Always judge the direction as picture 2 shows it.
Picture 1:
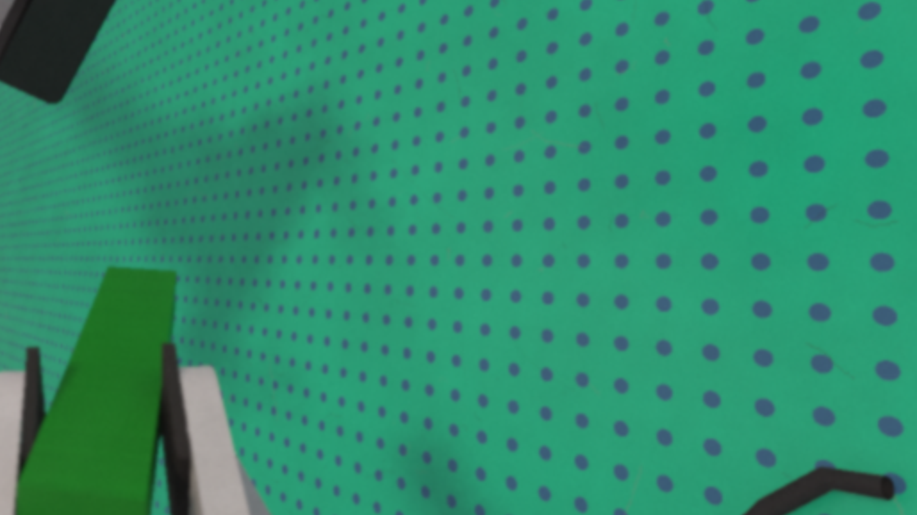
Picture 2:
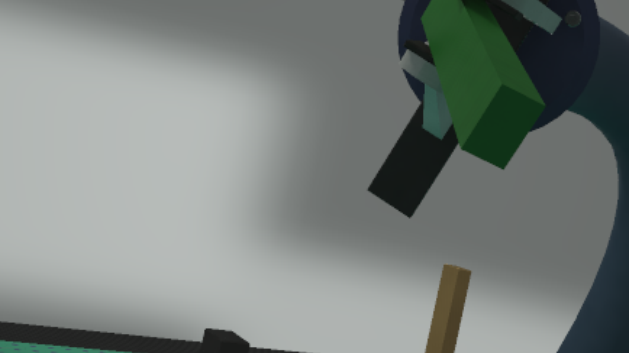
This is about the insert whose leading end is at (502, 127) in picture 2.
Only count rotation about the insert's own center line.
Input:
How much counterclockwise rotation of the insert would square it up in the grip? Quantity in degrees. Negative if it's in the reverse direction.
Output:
-3
